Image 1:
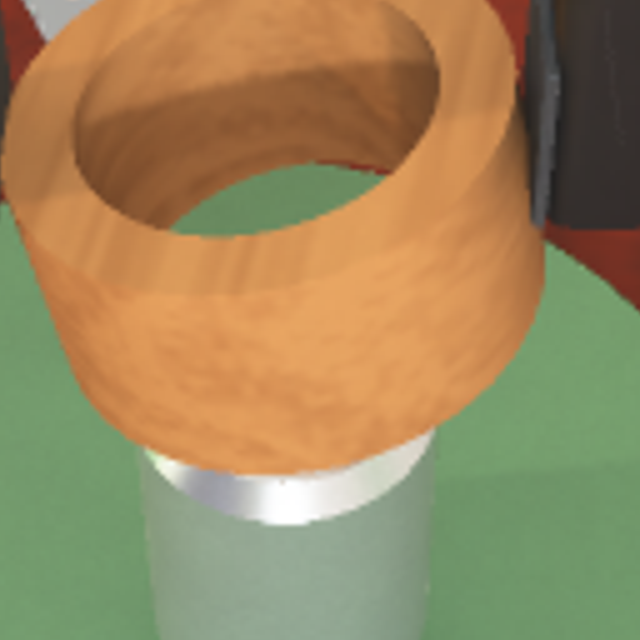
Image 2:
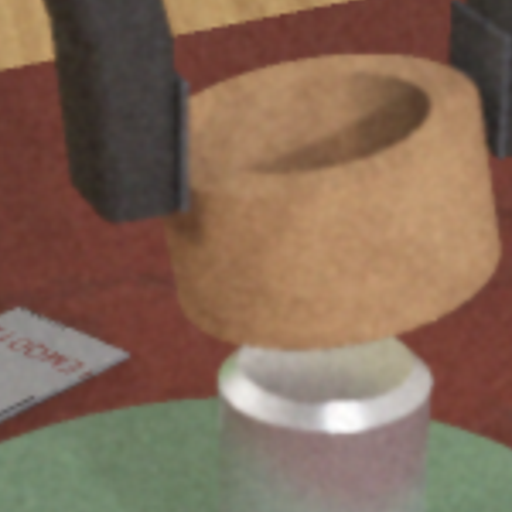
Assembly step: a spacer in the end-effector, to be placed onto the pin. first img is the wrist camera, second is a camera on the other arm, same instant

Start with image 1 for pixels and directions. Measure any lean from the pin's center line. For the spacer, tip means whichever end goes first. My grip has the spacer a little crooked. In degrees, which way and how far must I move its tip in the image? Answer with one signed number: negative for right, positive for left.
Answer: 10°
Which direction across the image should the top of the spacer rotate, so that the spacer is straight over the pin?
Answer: Right
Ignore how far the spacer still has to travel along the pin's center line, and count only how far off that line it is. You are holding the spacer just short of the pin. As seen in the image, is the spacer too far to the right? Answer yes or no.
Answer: Yes
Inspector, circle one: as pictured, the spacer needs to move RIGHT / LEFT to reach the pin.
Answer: Left
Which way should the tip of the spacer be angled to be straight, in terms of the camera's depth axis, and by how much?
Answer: Away from the camera, 4°
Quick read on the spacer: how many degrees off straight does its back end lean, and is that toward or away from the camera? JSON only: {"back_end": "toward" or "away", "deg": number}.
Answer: {"back_end": "away", "deg": 4}
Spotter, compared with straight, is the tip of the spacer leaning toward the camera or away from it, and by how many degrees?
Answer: Toward the camera, 4°
